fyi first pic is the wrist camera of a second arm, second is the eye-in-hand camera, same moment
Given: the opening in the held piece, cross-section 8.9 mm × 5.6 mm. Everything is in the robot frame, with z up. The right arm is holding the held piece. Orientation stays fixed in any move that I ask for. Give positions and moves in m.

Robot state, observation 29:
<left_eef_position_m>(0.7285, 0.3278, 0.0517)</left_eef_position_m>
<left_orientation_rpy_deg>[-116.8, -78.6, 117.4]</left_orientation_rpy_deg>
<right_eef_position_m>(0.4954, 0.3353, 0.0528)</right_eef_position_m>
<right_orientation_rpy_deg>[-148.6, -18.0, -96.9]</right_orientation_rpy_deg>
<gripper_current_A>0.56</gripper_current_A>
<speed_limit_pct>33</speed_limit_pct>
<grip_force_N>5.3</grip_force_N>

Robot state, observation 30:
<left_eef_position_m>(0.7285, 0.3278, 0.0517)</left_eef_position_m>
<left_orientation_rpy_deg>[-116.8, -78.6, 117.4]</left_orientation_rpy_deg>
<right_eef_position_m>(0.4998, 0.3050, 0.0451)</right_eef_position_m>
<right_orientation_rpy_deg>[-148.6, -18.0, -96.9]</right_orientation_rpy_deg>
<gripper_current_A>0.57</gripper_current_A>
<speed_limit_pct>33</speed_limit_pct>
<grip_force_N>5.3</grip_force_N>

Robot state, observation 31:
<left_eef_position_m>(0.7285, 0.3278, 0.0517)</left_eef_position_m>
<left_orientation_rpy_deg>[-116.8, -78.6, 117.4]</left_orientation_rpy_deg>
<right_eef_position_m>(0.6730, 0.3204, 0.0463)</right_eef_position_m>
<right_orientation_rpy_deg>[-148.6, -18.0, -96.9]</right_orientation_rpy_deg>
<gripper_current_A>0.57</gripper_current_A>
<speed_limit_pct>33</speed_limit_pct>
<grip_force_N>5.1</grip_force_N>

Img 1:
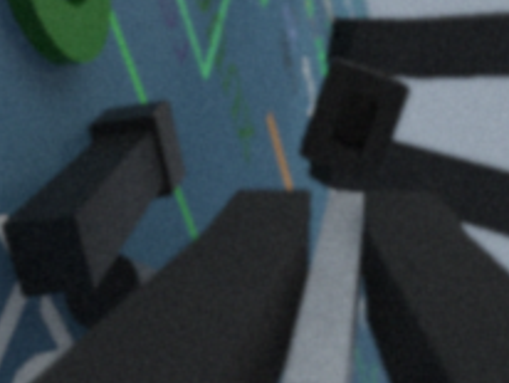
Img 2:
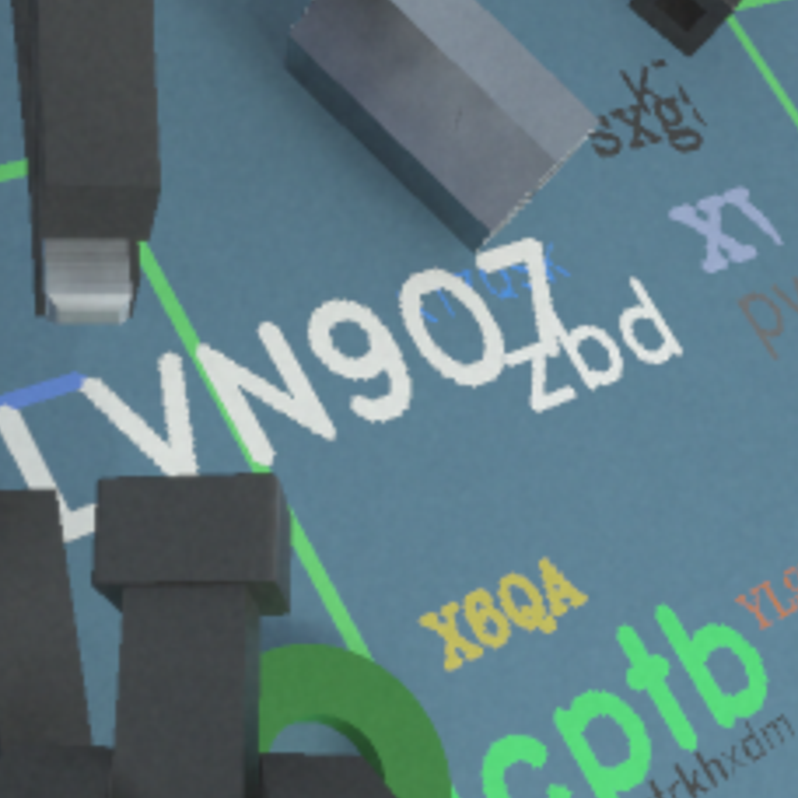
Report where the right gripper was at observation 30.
(0.4998, 0.3050, 0.0451)

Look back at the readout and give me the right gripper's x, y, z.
(0.6730, 0.3204, 0.0463)
